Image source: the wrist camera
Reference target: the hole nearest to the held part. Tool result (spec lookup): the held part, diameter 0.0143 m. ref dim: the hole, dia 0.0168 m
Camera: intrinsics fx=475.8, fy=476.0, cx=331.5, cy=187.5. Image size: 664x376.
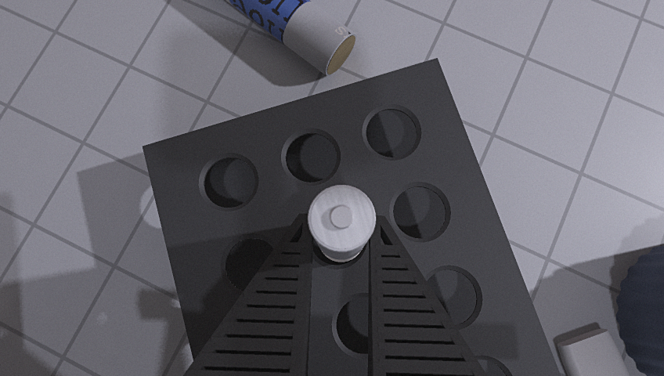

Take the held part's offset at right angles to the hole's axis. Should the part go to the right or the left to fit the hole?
It should go to the left.

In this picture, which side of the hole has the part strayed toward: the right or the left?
It has strayed toward the right.
